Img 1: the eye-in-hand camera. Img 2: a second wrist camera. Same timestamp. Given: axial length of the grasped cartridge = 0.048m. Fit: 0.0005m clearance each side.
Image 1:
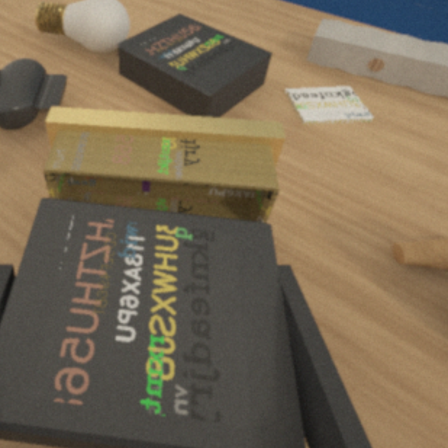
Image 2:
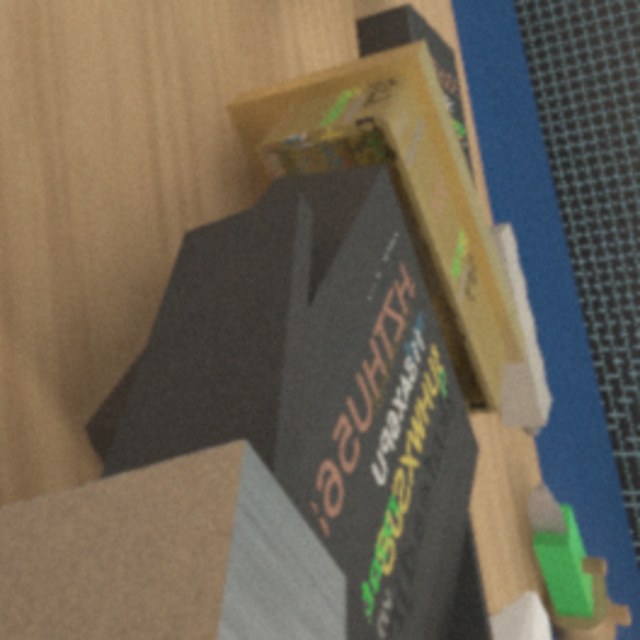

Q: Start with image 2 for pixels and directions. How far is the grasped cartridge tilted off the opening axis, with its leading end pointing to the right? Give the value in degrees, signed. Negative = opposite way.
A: 2

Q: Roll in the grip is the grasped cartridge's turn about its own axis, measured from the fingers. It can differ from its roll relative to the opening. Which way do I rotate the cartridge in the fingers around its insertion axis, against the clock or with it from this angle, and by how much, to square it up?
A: Against the clock, 3°

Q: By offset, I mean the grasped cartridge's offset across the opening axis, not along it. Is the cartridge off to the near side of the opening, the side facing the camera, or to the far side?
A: near

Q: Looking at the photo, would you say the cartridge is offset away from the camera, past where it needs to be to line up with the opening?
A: No

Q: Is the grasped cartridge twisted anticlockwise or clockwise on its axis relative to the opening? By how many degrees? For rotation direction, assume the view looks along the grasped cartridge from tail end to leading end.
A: Clockwise, 3°

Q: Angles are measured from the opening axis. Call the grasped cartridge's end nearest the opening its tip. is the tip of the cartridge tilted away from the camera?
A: no

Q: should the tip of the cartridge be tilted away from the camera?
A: yes
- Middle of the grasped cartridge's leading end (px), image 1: (152, 226)
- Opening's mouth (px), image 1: (157, 205)
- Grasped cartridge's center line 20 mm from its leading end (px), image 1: (146, 301)
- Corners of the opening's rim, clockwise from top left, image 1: (53, 175), (268, 193), (253, 233), (61, 216)
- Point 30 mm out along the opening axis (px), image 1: (148, 309)
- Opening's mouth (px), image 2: (383, 287)
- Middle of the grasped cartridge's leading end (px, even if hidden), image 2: (386, 317)
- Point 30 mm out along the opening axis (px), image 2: (336, 426)
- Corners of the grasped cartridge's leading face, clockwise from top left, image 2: (286, 179), (382, 167), (473, 439), (388, 433)
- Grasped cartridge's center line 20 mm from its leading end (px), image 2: (348, 416)
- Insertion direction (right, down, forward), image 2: [0.28, -0.46, 0.84]
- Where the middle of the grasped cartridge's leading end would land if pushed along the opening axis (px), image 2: (397, 282)
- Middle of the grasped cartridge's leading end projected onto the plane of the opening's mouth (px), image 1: (154, 199)

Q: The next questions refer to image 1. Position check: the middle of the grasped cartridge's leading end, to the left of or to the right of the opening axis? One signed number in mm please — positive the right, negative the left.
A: -0.8

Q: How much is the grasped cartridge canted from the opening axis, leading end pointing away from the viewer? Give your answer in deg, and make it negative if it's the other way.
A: -3

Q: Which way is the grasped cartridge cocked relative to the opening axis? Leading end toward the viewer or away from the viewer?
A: Toward
